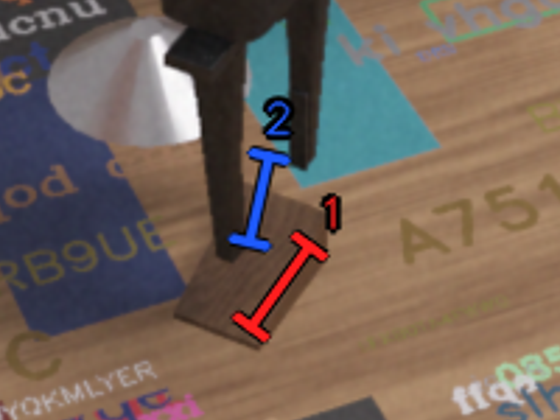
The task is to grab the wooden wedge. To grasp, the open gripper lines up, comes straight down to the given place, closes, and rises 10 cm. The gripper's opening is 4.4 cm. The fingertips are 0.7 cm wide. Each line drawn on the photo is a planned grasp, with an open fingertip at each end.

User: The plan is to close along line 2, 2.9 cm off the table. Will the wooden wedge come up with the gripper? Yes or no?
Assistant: No
